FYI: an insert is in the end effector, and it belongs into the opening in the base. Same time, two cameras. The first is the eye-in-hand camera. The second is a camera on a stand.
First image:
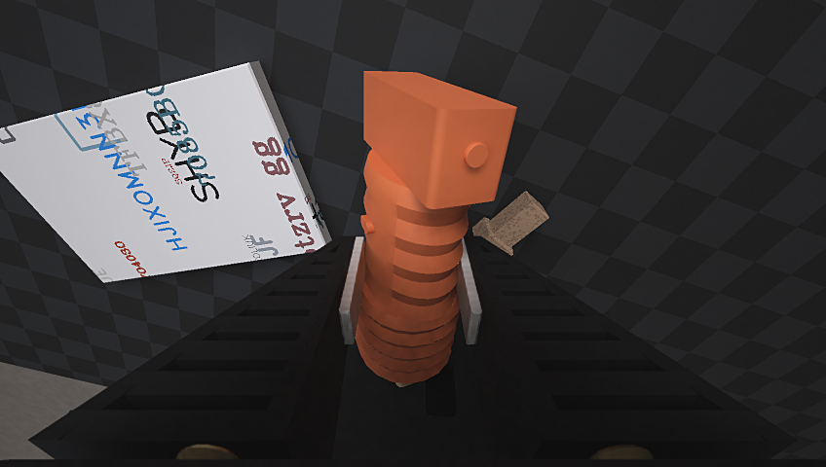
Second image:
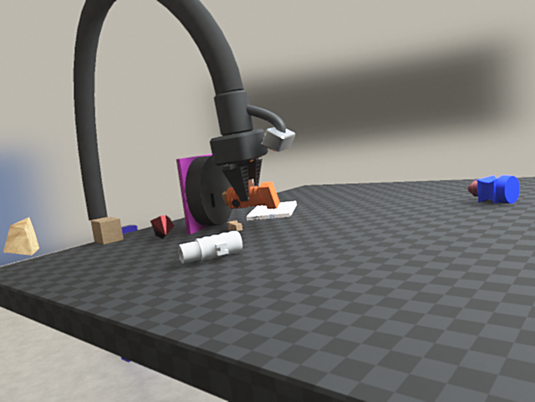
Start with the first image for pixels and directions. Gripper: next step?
Tilt the insert's rear end 4° left, pivoting on its tip. Turn it 26° clockwise, as seen from its rear end. Move the insert 14 mm right. Then push it straight in.
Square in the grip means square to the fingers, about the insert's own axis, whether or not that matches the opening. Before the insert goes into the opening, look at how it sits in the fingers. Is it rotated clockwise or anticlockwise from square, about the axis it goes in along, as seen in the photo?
It's rotated anticlockwise from square.
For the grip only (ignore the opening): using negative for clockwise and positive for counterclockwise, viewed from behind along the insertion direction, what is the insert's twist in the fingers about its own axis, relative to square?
22°
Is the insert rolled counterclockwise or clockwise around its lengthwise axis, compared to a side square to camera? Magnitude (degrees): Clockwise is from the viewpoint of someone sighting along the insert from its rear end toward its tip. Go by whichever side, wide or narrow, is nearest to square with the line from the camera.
counterclockwise, 26°
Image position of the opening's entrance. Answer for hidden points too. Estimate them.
[440, 384]
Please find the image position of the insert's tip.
[399, 356]
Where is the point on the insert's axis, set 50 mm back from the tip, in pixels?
[411, 230]
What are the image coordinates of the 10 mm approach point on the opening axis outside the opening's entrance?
[441, 366]
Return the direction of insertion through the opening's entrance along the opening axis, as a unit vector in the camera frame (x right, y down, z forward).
[0.00, 0.85, 0.53]
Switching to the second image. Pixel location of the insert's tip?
[225, 198]
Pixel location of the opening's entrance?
[212, 200]
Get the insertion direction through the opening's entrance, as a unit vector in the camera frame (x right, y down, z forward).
[-0.92, 0.06, 0.38]
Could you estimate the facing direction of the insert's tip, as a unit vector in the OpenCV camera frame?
[-0.90, 0.05, 0.44]
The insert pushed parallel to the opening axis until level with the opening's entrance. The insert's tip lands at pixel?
[217, 199]
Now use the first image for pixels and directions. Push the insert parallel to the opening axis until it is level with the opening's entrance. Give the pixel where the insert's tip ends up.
[400, 380]
